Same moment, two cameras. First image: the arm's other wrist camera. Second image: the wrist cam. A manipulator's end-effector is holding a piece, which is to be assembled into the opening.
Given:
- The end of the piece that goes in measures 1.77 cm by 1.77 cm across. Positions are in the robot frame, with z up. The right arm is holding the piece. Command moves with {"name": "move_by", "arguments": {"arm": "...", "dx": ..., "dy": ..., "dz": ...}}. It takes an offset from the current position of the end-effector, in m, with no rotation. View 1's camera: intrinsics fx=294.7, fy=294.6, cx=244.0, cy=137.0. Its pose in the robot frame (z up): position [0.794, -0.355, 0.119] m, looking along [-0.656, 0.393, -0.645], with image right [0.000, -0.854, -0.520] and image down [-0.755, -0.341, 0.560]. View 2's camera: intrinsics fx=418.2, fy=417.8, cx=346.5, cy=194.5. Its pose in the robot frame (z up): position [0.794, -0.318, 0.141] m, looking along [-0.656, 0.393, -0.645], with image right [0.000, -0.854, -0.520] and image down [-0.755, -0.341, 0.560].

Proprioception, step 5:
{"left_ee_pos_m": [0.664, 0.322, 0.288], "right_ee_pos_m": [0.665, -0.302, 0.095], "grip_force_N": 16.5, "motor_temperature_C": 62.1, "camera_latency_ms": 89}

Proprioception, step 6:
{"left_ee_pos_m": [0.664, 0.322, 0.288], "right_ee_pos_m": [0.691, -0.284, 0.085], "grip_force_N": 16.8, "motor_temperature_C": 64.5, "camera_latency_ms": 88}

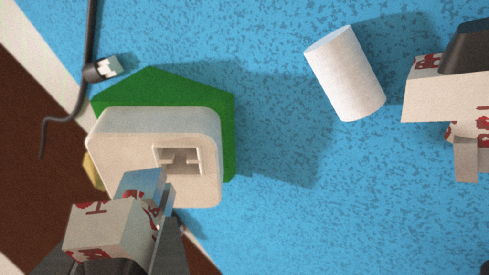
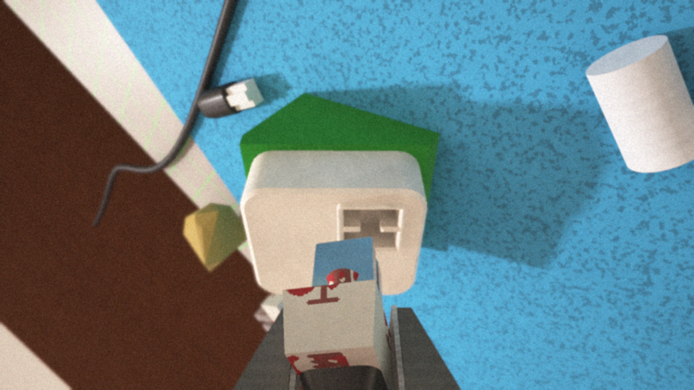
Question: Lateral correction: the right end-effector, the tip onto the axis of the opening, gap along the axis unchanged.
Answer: {"name": "move_by", "arguments": {"arm": "right", "dx": -0.009, "dy": -0.007, "dz": -0.004}}
